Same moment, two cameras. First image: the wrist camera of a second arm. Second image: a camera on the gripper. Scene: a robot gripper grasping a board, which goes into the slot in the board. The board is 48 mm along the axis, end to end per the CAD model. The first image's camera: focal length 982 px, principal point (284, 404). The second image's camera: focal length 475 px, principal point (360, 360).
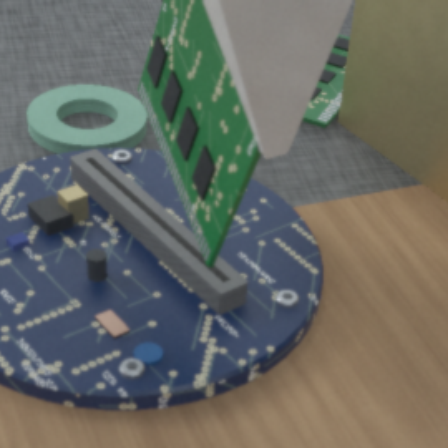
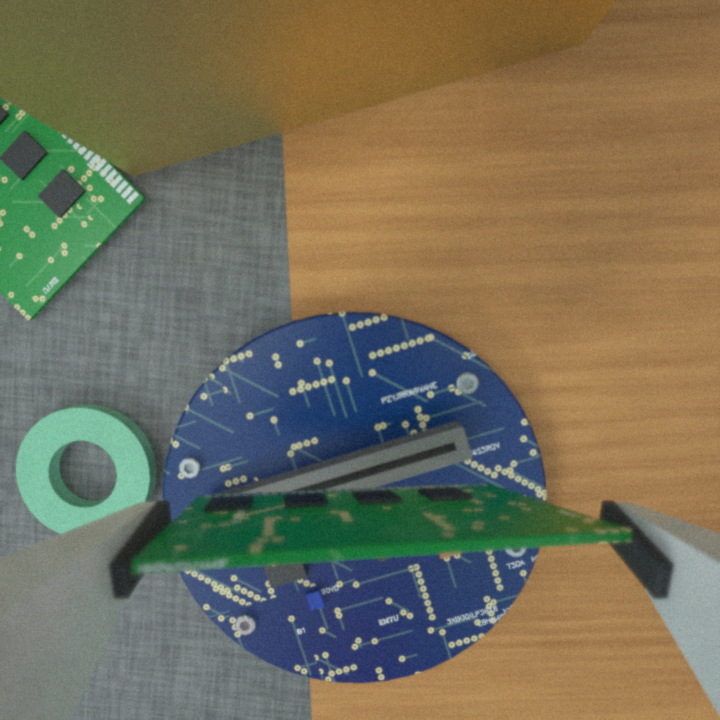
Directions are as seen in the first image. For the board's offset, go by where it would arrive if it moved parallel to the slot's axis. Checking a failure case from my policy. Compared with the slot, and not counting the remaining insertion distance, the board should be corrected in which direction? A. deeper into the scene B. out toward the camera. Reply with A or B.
A
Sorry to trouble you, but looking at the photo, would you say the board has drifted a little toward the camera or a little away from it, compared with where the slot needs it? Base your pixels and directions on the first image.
toward
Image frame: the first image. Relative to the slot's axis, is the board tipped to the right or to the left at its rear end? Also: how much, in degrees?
14 degrees right
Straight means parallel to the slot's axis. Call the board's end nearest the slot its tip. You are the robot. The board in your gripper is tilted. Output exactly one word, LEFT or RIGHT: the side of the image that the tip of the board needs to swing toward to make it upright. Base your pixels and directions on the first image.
RIGHT
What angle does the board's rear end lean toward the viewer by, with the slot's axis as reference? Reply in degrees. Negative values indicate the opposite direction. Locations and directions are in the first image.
7
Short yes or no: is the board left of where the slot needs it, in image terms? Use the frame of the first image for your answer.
No
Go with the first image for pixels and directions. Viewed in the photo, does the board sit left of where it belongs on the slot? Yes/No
No
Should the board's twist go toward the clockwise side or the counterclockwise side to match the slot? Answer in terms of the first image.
counterclockwise
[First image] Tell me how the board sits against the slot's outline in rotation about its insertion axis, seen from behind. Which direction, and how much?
Clockwise, 17 degrees
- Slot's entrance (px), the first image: (153, 215)
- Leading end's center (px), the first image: (172, 173)
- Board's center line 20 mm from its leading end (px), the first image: (194, 110)
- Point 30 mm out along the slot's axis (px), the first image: (153, 115)
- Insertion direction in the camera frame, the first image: [-0.09, 0.70, 0.71]
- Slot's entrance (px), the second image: (332, 482)
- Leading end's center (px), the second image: (350, 492)
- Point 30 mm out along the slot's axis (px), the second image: (322, 535)
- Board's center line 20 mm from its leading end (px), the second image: (366, 509)
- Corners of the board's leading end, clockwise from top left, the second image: (205, 494), (482, 483), (483, 490), (205, 502)
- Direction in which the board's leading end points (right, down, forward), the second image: [-0.16, 0.12, 0.98]
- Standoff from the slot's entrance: 16.1 mm
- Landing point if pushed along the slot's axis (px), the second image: (353, 469)
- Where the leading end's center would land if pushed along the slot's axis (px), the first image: (172, 224)
